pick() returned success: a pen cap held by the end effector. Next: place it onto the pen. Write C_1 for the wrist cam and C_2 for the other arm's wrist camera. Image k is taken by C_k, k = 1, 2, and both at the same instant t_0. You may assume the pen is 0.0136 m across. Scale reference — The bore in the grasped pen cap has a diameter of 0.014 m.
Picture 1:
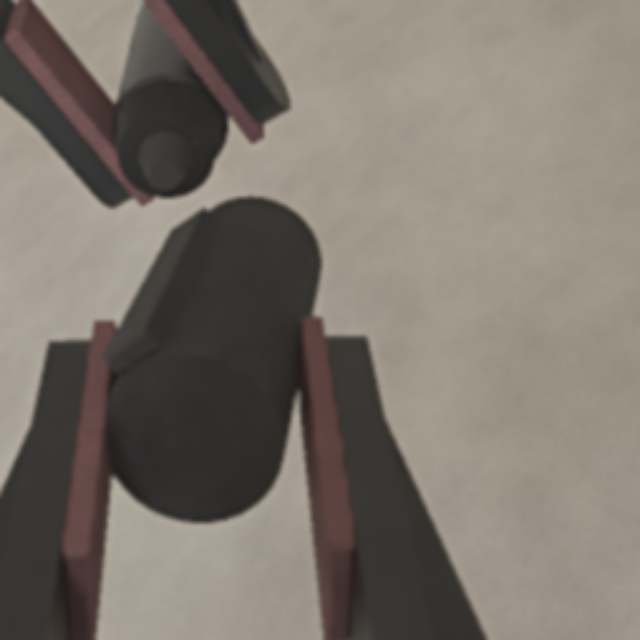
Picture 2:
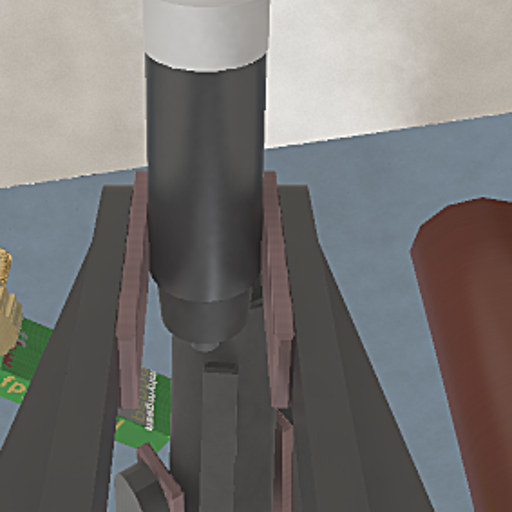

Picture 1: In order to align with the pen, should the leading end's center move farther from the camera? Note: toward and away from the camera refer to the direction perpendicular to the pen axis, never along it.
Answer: no

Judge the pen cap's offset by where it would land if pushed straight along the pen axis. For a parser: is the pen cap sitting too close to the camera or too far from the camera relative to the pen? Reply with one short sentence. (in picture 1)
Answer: It is too far from the camera.

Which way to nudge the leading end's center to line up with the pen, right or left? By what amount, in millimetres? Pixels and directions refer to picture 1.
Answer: left, 12 mm

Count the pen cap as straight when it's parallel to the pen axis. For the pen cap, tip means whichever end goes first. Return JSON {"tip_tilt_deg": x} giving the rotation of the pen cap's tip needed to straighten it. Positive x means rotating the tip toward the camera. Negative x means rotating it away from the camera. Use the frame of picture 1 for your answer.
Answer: {"tip_tilt_deg": 9}

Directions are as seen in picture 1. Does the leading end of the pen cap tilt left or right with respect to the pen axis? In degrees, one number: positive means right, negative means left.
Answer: 8
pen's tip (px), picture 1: (163, 175)
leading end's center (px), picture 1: (253, 260)
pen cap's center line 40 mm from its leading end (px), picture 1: (194, 434)
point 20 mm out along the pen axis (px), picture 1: (150, 269)
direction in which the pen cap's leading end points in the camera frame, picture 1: [0.13, -0.23, 0.97]
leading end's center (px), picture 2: (227, 283)
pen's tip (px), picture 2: (205, 341)
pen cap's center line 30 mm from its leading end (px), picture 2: (221, 460)
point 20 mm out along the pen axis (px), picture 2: (204, 450)
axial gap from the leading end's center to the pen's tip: 2 mm
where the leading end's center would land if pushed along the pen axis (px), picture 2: (227, 272)
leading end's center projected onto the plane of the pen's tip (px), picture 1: (253, 251)
